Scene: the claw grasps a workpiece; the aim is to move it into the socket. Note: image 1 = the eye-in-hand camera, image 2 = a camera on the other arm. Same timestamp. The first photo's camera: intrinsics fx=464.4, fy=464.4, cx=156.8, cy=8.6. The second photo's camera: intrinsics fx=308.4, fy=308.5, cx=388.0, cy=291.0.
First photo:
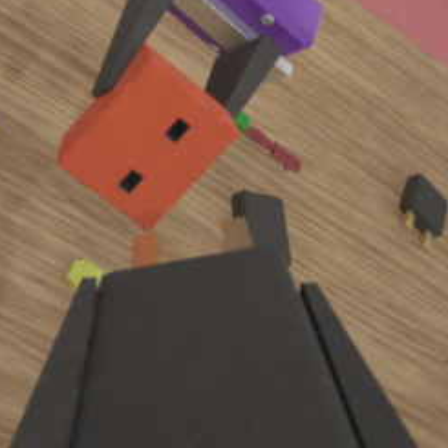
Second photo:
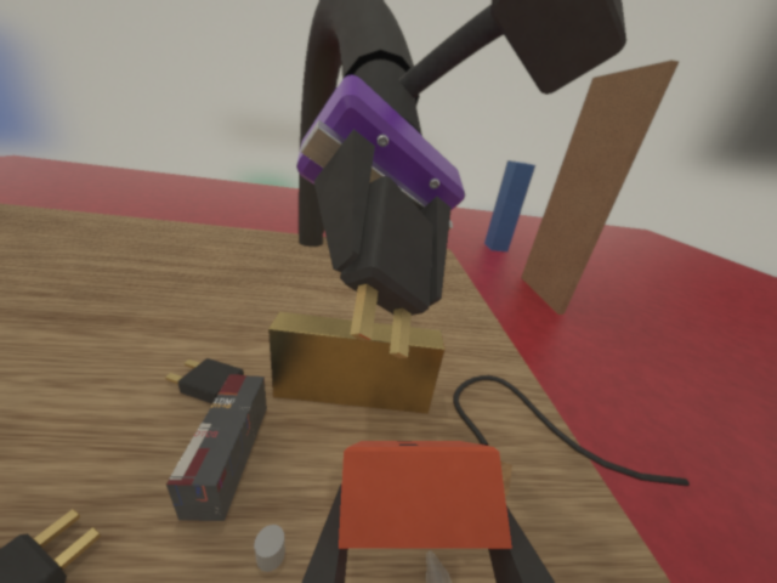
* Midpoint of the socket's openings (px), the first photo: (153, 156)
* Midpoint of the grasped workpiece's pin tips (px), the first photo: (190, 232)
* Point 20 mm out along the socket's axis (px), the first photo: (160, 192)
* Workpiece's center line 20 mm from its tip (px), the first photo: (195, 291)
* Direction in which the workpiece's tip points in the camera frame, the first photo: [0.01, -0.14, 0.99]
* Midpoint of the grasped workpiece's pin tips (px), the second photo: (381, 347)
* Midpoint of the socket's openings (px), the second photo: (406, 443)
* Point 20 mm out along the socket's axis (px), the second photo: (404, 378)
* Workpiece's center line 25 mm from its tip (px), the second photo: (388, 286)
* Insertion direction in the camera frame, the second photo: [0.00, 0.91, -0.41]
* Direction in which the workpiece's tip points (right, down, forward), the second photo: [-0.10, 0.89, -0.45]
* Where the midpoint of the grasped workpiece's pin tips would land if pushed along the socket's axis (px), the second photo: (380, 443)
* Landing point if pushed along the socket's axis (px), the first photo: (174, 170)
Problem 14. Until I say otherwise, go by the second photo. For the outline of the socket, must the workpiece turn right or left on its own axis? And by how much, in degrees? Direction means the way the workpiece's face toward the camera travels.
37 degrees right
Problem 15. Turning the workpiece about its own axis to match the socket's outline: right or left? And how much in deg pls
37 degrees right
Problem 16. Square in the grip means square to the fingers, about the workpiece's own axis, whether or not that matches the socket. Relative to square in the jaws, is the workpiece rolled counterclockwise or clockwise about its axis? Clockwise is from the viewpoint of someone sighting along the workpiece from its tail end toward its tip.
Counterclockwise
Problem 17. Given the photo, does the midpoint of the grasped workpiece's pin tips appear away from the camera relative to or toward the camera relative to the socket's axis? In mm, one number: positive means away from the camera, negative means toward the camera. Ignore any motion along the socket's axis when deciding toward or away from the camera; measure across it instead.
-0.5
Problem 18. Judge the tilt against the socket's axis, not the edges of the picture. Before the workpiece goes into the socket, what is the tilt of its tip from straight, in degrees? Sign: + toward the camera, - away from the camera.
+3°
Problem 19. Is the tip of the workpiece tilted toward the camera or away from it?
toward
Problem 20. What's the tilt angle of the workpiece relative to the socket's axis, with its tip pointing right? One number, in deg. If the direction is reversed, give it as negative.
-6
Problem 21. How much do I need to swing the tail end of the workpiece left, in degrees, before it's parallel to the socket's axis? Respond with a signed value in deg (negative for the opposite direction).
6
